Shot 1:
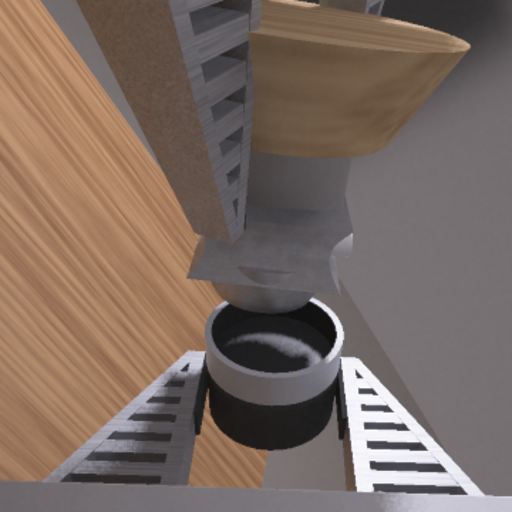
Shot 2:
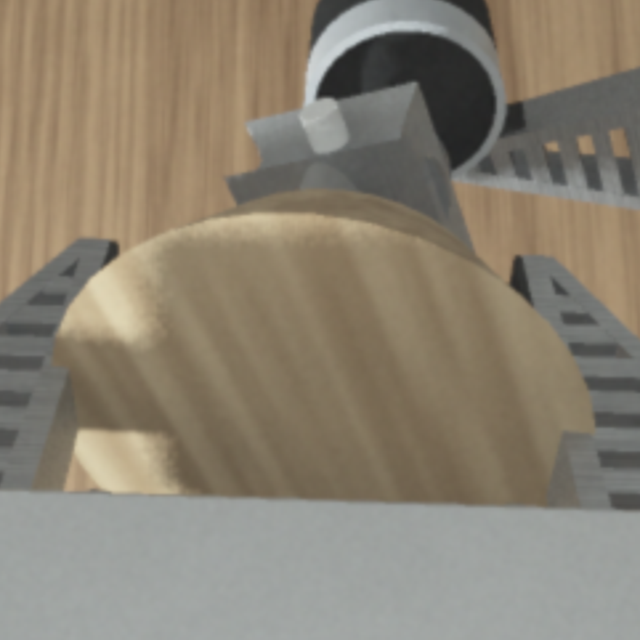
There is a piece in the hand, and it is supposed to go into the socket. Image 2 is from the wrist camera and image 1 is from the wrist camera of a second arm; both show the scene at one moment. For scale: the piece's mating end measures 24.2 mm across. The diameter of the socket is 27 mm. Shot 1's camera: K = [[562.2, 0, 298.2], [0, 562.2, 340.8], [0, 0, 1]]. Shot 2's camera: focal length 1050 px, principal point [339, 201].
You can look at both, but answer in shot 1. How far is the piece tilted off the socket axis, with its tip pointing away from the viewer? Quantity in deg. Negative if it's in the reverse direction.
-5.3
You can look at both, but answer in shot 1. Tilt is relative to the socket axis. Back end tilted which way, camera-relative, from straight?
Away from the camera.
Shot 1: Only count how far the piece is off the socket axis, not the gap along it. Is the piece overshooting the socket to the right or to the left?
left
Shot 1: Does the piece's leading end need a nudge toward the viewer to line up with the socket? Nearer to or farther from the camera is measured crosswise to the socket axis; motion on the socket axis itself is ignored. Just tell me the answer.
Yes
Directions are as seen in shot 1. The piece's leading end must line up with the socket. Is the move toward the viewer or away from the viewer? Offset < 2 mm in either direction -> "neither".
Toward
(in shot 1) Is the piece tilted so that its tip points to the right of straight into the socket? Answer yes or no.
no
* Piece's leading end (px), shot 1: [263, 286]
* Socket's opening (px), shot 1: [274, 329]
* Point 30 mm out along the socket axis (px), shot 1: [280, 201]
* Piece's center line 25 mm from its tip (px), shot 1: [276, 172]
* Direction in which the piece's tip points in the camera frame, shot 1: [-0.13, 0.81, 0.57]
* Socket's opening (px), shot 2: [404, 110]
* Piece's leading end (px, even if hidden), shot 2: [369, 163]
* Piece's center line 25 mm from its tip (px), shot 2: [347, 273]
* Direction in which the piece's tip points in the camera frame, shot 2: [0.13, -0.59, 0.80]
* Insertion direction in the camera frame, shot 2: [0.02, -0.62, 0.78]
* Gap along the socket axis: 0.7 cm
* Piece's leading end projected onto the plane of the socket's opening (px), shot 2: [369, 137]
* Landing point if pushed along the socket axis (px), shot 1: [262, 310]
